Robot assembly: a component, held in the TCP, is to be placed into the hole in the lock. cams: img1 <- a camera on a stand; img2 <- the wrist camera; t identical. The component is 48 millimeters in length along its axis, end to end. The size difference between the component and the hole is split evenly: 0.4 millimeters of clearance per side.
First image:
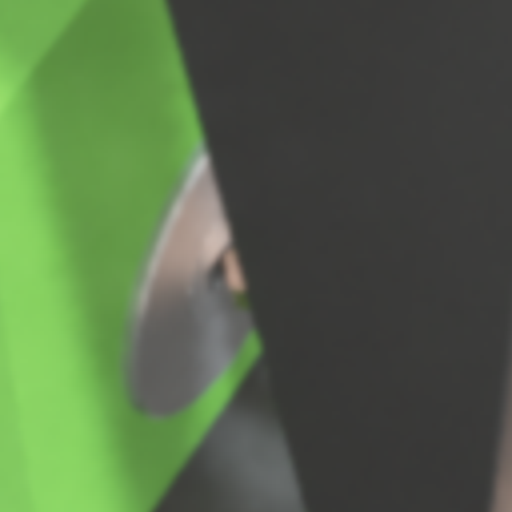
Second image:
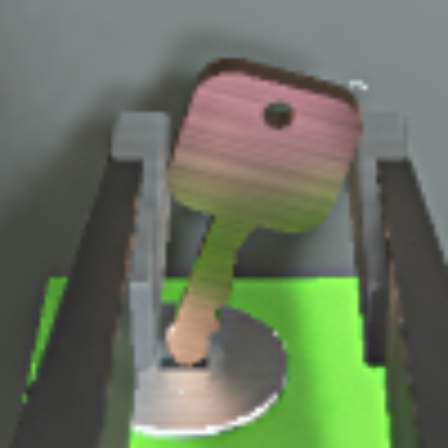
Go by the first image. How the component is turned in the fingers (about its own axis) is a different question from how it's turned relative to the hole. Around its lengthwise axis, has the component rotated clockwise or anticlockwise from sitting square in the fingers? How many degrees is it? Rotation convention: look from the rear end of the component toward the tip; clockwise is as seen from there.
1° clockwise
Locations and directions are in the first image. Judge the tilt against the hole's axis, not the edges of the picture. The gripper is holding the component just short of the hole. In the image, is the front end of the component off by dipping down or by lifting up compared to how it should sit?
up
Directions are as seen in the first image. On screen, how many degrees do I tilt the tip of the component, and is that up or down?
12°, down
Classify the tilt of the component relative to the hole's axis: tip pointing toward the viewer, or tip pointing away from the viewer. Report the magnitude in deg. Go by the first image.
13° away
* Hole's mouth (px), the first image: [228, 253]
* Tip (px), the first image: [233, 258]
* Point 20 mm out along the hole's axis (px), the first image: [447, 349]
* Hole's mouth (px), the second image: [183, 362]
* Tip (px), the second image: [183, 358]
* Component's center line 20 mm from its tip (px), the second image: [224, 251]
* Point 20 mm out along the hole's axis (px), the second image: [178, 243]
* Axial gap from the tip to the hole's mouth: 0.5 mm
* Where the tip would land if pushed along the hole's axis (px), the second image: [183, 361]
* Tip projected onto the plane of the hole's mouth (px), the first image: [228, 255]
